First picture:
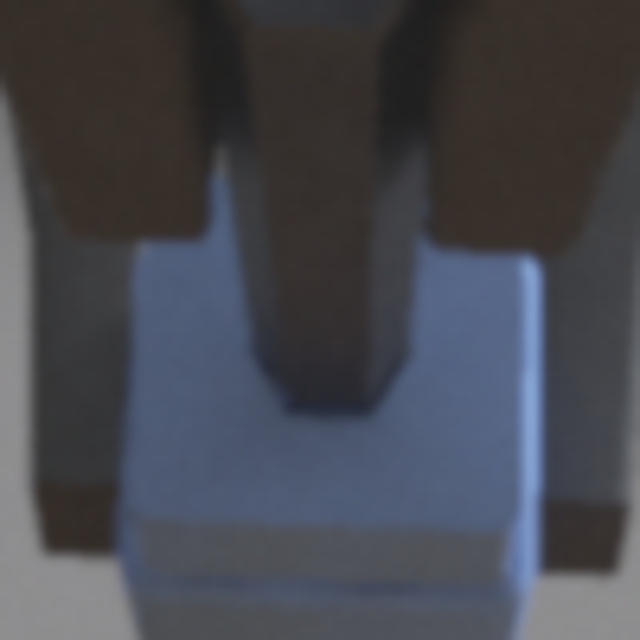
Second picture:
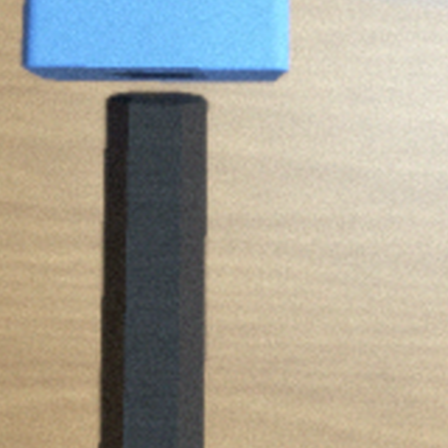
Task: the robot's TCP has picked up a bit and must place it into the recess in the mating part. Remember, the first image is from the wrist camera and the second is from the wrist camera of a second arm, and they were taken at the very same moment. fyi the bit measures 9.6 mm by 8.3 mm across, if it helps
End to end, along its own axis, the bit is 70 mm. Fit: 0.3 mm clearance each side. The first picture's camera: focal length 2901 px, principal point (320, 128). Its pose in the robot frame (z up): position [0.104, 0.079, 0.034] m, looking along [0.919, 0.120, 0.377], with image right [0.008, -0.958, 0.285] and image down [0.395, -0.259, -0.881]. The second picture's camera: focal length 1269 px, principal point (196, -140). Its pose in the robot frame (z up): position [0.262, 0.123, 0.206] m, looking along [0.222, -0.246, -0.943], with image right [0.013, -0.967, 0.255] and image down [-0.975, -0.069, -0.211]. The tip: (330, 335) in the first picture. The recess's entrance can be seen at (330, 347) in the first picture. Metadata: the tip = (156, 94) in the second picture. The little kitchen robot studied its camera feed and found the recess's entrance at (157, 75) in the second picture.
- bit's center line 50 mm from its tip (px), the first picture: (321, 91)
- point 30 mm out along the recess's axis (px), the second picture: (150, 417)
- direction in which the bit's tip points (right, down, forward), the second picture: [0.01, -1.00, 0.10]
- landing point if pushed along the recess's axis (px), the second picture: (157, 75)
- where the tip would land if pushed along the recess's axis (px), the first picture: (330, 345)

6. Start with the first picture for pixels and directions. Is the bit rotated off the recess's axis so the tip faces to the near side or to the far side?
far side

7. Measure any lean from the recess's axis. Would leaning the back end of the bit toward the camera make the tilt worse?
Yes

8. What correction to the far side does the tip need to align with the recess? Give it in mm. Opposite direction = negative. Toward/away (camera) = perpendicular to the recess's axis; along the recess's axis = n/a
-0.1

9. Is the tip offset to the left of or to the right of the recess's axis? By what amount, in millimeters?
0.0 mm
